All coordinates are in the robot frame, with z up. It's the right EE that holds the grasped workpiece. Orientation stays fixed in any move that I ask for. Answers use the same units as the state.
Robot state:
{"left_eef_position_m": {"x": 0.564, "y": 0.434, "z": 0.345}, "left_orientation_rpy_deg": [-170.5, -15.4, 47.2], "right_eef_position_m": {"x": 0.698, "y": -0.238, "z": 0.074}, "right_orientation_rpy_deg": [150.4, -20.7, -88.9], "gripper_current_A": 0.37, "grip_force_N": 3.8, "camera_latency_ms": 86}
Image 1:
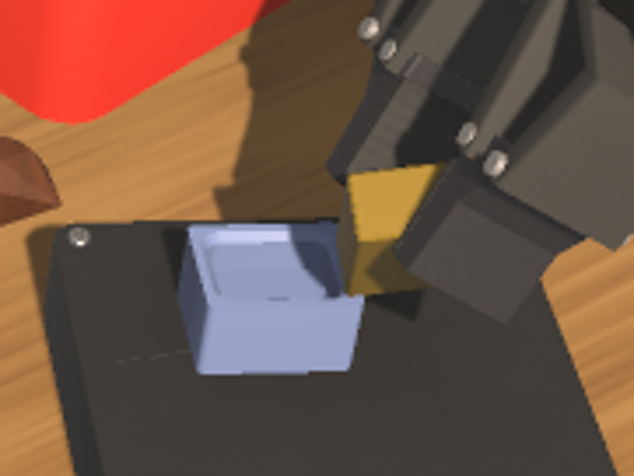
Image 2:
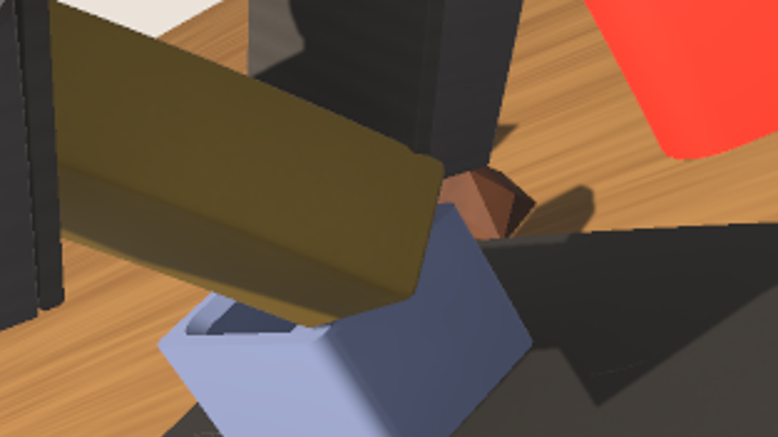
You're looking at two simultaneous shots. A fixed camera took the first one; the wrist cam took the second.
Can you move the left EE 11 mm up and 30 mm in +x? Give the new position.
{"x": 0.594, "y": 0.434, "z": 0.356}
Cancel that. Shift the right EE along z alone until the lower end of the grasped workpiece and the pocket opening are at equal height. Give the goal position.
{"x": 0.698, "y": -0.238, "z": 0.069}
